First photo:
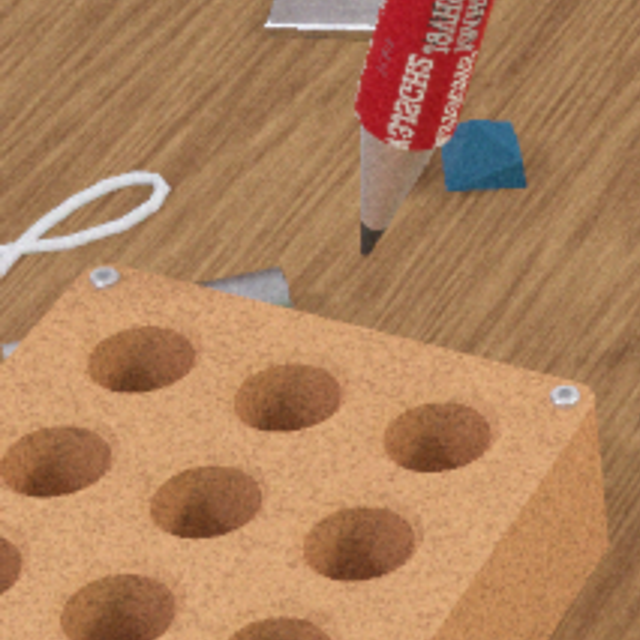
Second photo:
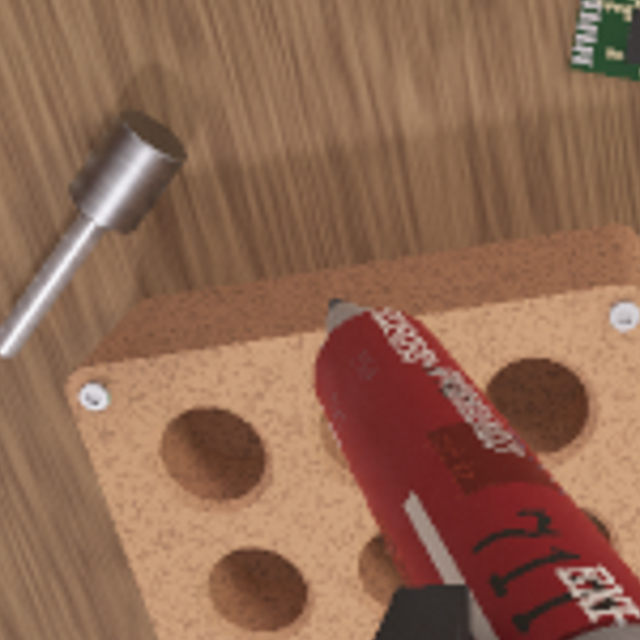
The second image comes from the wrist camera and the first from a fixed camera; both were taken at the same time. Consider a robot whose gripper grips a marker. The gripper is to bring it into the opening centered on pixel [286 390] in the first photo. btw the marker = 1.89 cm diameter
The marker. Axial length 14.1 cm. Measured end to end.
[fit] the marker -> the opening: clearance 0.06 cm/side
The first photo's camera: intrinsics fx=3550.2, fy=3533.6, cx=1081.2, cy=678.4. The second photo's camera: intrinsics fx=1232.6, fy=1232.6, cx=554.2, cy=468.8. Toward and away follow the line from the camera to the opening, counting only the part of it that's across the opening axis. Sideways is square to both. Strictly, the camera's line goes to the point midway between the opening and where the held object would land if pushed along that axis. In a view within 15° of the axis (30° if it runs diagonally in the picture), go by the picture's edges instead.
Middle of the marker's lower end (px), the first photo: [365, 252]
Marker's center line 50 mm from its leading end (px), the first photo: [418, 68]
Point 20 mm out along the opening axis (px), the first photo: [271, 309]
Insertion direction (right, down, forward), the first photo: [-0.03, 0.70, 0.71]
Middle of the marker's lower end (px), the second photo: [334, 303]
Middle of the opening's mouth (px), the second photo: [371, 435]
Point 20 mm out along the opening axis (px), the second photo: [355, 485]
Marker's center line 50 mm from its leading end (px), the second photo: [397, 401]
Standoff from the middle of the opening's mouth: 12 mm
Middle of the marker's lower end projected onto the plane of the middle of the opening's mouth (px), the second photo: [345, 281]
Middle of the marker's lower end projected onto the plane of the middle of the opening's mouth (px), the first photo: [372, 298]
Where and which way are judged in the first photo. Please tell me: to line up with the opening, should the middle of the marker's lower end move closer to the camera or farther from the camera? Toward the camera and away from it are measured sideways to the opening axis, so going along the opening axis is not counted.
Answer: Closer
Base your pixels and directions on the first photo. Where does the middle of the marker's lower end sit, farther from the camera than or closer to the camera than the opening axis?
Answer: Farther
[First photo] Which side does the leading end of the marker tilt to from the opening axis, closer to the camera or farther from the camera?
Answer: Farther
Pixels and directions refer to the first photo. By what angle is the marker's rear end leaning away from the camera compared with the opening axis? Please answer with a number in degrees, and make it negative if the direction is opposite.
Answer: -11
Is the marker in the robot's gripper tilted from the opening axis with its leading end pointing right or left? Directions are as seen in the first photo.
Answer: Left
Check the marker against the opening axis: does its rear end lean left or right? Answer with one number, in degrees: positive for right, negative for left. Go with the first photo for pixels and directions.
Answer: 16
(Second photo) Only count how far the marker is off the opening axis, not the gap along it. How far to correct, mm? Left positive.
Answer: -14 mm
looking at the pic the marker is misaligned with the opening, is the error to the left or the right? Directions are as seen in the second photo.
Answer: to the left
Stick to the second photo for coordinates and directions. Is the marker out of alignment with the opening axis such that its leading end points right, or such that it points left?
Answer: Left
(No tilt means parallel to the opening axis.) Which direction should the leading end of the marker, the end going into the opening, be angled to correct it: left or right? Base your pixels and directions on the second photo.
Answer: right
